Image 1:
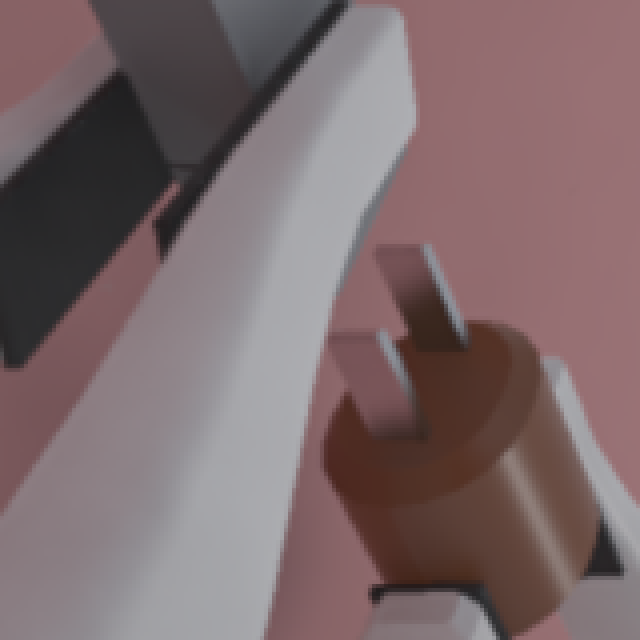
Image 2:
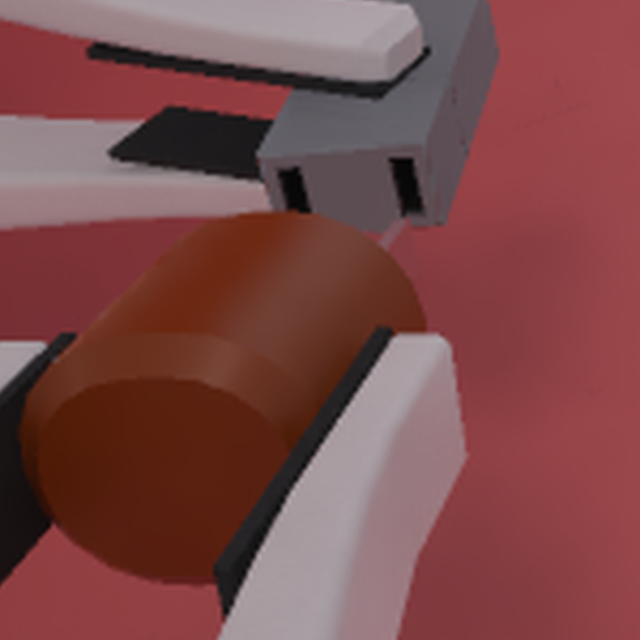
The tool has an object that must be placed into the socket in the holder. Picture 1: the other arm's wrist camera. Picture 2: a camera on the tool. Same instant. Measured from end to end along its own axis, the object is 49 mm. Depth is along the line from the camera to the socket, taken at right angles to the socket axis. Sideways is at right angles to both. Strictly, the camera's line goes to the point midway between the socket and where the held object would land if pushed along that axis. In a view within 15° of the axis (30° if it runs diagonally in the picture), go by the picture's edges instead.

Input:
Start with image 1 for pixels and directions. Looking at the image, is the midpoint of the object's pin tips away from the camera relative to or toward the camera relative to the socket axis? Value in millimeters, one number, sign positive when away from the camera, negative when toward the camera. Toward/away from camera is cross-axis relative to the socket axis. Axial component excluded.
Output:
2.0
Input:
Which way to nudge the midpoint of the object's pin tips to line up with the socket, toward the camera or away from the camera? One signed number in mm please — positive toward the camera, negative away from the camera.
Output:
2.0
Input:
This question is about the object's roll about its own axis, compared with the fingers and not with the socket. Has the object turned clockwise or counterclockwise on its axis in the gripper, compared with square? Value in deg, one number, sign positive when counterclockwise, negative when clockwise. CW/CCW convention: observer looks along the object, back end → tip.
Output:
2.6
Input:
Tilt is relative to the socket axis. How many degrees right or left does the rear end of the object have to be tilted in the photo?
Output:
2.0° left.
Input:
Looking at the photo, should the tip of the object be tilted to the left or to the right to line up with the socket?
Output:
To the right.
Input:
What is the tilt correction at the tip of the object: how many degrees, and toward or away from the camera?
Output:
7.8° toward the camera
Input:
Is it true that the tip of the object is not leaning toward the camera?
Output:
Yes
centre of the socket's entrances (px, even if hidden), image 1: (322, 219)
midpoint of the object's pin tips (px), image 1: (377, 288)
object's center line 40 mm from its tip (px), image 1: (484, 518)
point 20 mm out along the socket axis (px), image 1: (372, 338)
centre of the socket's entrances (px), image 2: (351, 192)
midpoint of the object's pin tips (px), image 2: (350, 247)
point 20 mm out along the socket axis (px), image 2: (314, 278)
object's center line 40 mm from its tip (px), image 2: (210, 427)
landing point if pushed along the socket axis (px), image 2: (376, 184)
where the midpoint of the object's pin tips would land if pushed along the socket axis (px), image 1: (340, 197)
